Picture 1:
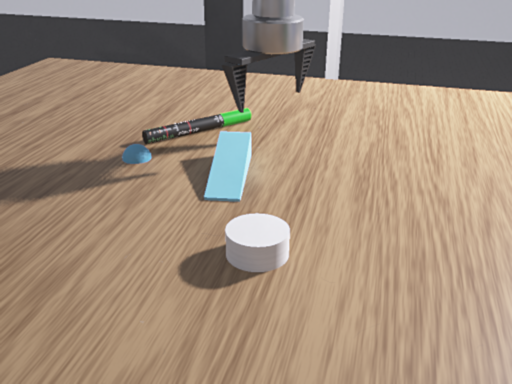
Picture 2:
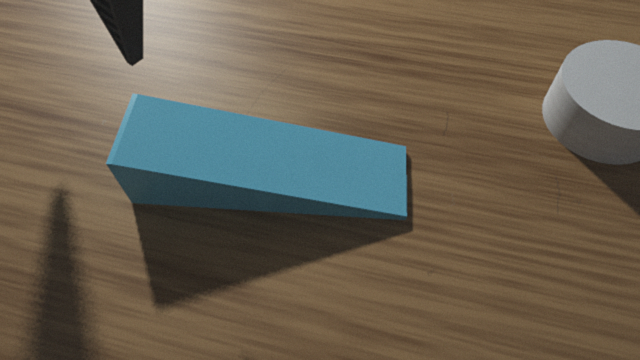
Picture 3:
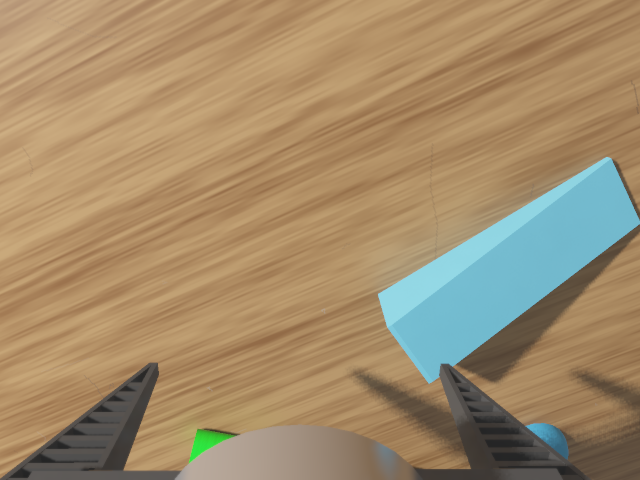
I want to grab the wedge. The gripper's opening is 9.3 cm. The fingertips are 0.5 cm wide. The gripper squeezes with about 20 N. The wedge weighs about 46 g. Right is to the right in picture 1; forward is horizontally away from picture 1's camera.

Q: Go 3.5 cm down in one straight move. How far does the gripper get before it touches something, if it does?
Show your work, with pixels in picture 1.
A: Path of the gripper's tip: (271, 101) to (270, 132)
Height above the table: 5.2 cm to 1.8 cm
After 2.9 cm, a finger hits the wedge at (240, 137).
Answer: About 2.9 cm
